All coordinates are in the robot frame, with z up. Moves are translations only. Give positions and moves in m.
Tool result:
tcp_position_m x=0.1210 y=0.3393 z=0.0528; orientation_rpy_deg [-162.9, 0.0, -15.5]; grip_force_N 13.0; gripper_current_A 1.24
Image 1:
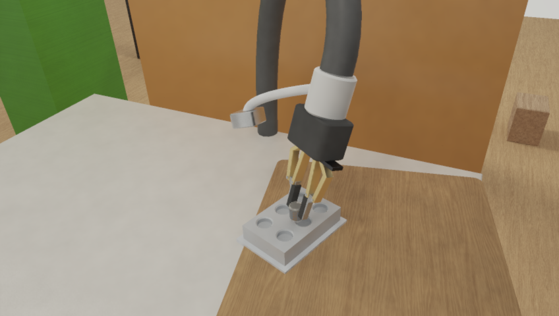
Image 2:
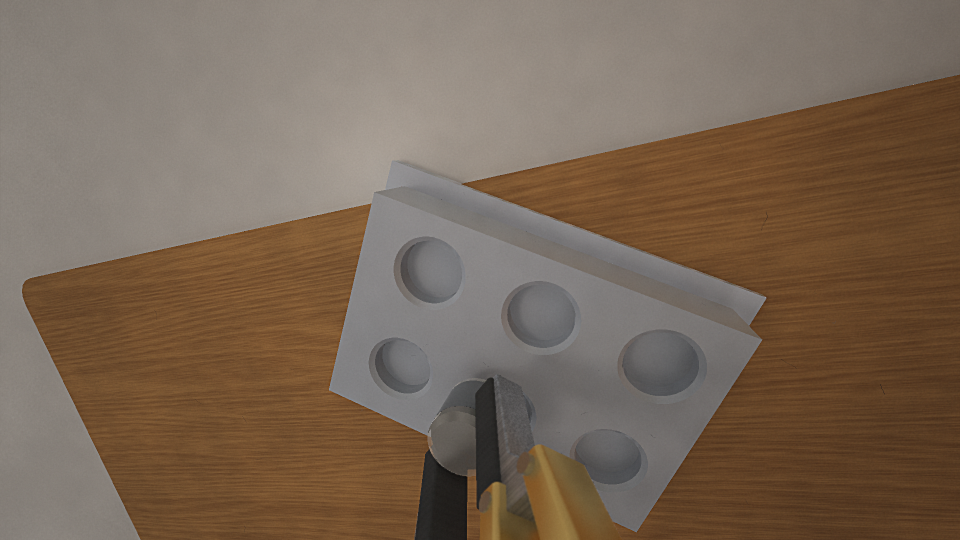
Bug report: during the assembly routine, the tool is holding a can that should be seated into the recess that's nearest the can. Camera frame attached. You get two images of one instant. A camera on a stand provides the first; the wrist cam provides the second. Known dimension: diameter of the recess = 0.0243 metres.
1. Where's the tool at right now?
x=0.1210 y=0.3393 z=0.0528
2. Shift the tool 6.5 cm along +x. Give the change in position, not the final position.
x=0.0650 y=0.0000 z=0.0000
